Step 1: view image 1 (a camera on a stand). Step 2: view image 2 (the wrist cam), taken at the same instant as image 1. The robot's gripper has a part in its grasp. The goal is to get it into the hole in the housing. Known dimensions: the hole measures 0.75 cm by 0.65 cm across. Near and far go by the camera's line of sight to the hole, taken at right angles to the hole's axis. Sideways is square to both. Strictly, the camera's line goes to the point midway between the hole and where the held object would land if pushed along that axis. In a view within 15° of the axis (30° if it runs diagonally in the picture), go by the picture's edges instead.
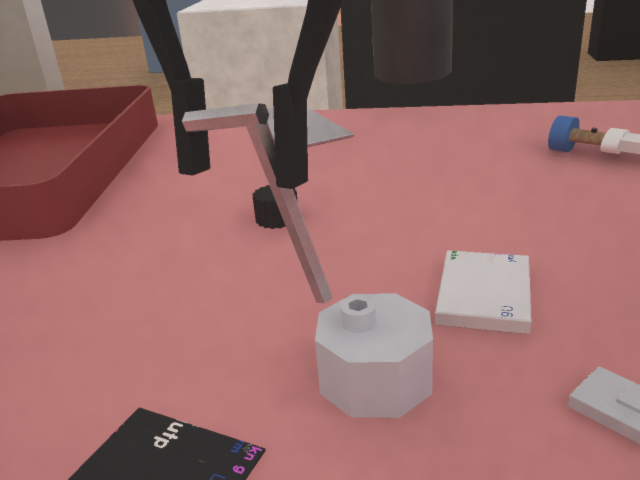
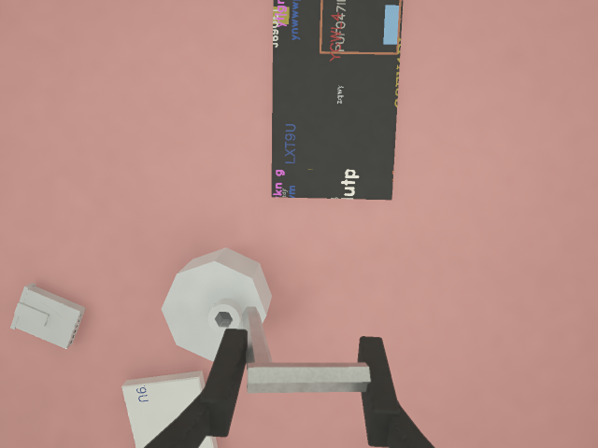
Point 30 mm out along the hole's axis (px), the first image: (354, 230)
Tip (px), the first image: (324, 298)
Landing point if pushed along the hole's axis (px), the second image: (251, 311)
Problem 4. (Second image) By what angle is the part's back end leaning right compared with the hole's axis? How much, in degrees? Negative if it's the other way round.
5.5
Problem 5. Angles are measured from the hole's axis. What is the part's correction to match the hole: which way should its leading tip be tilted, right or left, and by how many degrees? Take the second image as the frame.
Right, 5.5 degrees
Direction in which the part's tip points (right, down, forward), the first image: [0.30, 0.80, 0.52]
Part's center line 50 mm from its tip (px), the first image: (278, 179)
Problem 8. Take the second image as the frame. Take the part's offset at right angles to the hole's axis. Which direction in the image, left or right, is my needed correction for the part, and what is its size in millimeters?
Left, 8.9 mm
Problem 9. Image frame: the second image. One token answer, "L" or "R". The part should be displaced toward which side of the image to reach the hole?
L
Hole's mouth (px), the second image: (223, 319)
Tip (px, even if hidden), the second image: (250, 314)
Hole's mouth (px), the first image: (357, 305)
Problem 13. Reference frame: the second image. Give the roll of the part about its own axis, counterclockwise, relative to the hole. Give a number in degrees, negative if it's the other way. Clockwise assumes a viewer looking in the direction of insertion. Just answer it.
0.1
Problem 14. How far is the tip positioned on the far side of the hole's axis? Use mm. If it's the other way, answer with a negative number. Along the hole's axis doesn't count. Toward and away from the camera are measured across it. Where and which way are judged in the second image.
-7.9
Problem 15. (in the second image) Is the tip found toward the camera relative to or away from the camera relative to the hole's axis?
Toward
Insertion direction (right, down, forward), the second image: [0.04, -0.17, 0.98]
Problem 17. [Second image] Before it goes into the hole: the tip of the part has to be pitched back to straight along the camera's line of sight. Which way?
Toward the lens
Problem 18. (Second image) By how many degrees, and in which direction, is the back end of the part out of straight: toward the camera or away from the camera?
12.7°, toward the camera
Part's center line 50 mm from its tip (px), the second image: (257, 350)
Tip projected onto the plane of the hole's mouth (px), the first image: (324, 304)
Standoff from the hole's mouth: 2.8 mm
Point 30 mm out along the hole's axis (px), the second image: (206, 353)
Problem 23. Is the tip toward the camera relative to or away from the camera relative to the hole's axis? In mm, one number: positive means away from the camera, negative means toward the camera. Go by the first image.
1.5
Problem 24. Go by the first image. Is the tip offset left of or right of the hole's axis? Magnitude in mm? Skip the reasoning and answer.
Left, 11.8 mm
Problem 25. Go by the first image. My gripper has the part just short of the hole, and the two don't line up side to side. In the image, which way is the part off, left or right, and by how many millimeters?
Left, 11.8 mm
